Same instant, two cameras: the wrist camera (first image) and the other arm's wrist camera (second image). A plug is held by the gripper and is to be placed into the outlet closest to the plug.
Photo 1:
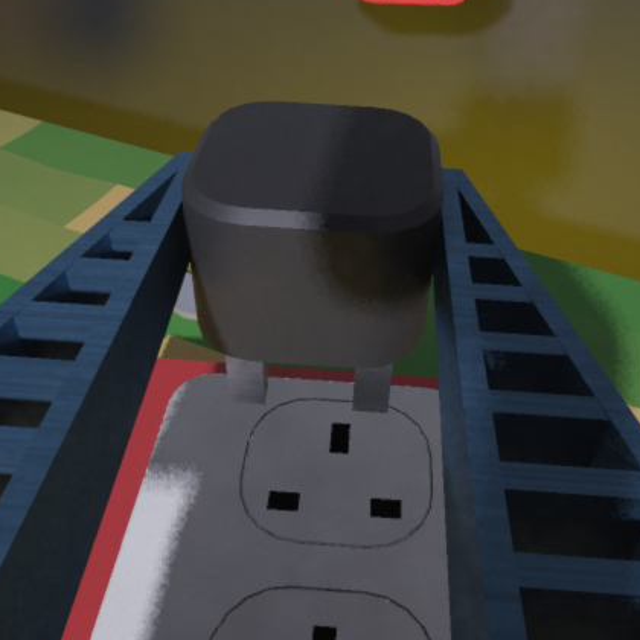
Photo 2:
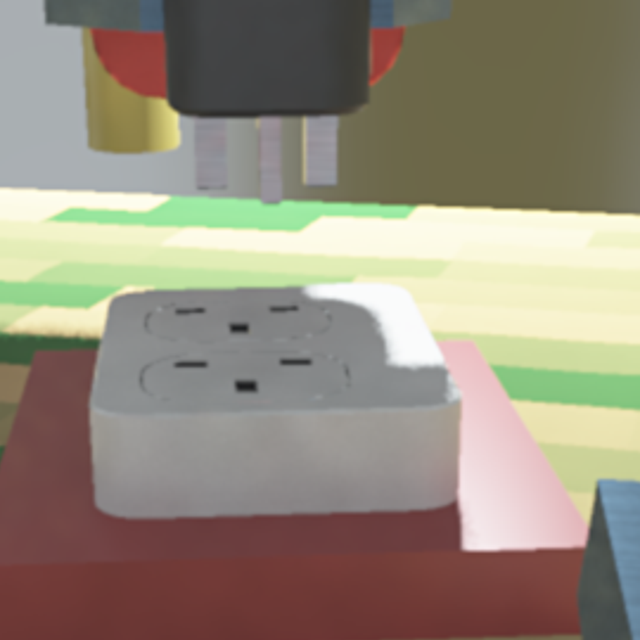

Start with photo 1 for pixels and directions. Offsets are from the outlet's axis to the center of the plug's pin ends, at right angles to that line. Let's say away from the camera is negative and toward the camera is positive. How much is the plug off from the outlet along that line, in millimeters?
+1.5 mm
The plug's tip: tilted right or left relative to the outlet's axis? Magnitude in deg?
0.0°
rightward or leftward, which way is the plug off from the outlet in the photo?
leftward
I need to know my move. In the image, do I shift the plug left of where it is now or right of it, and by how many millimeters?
Right of it, 5.5 mm
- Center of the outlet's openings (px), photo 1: (337, 465)
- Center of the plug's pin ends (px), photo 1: (314, 361)
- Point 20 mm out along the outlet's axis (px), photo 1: (340, 408)
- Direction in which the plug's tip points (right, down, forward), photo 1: [-0.04, 0.80, 0.59]
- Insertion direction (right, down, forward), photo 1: [-0.04, 0.80, 0.59]
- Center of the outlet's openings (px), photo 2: (244, 375)
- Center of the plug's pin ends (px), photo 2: (268, 194)
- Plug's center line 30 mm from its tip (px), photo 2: (266, 33)
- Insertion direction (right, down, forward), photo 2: [0.01, 0.91, 0.41]
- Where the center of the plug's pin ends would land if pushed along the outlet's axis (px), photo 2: (271, 372)
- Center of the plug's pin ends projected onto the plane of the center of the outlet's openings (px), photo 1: (312, 471)
